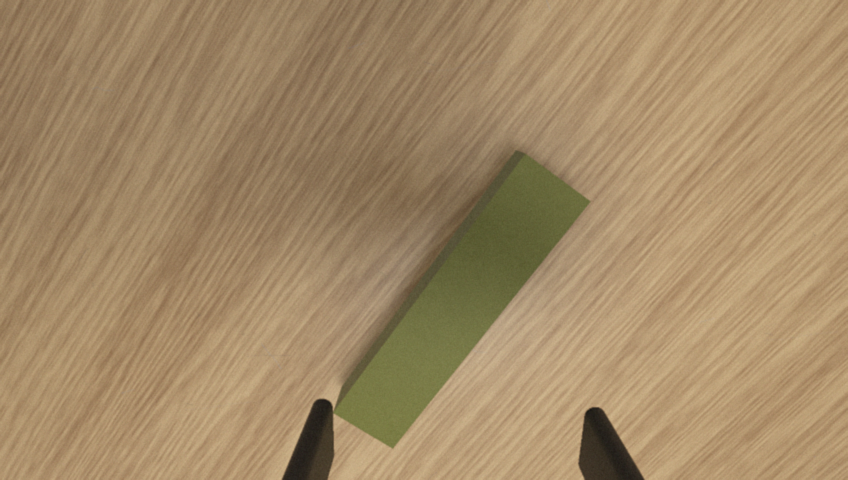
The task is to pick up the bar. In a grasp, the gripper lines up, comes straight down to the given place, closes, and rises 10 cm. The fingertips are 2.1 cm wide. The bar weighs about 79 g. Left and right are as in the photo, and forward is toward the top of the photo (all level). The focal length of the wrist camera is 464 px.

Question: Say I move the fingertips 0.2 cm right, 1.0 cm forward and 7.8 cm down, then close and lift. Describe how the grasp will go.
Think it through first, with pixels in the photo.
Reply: Open fingertips: [373, 295] and [530, 300]
Their height above the table: 0.3 cm
Way in: clear.
The fingers overlap it by 1.7 cm from their tips.
Width at the pads: 4.8 cm
Once gripped, the pads press on it about 5° from head-on.
Weight: about 79 g
Center of mass: [452, 304], 0.1 cm horizontally from the middle of where it's gripped
The pads can hold that.
Answer: It's held firmly, and lifts cleanly.

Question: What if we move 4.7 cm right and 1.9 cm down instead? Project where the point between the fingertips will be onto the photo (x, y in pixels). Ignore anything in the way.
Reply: [600, 396]

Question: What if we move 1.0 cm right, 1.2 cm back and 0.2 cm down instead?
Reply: [488, 463]

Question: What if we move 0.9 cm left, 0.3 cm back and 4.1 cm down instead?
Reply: [426, 368]

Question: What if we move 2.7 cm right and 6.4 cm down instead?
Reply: [512, 333]
